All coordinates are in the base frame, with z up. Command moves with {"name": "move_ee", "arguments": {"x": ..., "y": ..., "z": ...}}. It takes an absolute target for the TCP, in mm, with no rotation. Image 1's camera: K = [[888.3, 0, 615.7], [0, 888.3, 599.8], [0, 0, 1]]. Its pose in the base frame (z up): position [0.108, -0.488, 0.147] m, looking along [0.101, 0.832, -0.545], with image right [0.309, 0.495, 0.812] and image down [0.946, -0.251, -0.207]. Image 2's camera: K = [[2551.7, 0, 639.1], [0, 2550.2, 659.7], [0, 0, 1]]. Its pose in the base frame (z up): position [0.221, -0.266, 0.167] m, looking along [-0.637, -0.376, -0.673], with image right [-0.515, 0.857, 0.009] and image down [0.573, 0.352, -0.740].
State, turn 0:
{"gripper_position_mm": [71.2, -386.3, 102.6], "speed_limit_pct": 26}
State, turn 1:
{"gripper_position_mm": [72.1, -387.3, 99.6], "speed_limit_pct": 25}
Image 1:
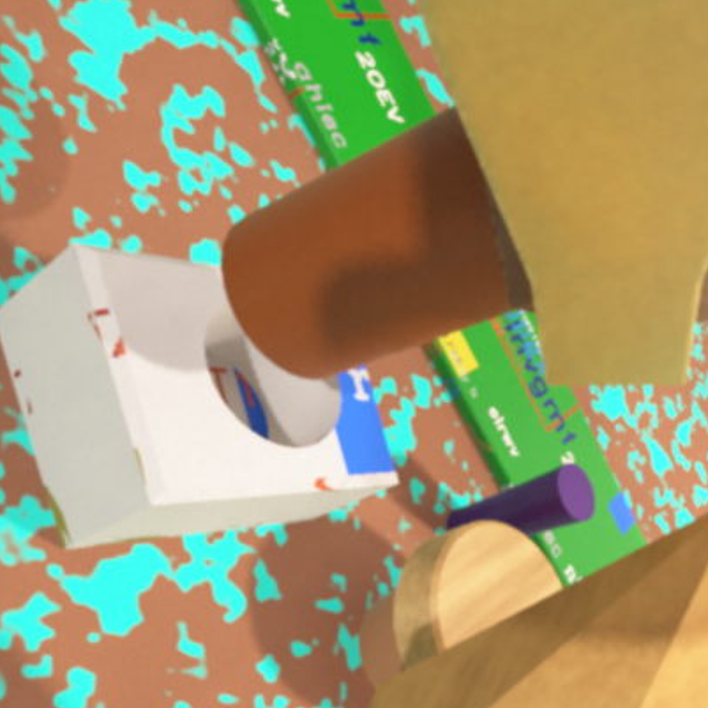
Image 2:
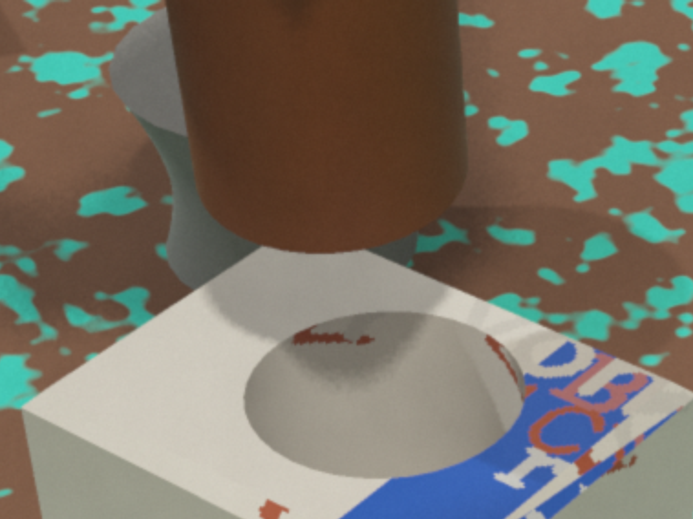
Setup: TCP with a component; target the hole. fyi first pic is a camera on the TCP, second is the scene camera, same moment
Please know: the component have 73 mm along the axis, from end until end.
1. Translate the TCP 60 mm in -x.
{"name": "move_ee", "arguments": {"x": 12.1, "y": -387.3, "z": 99.6}}
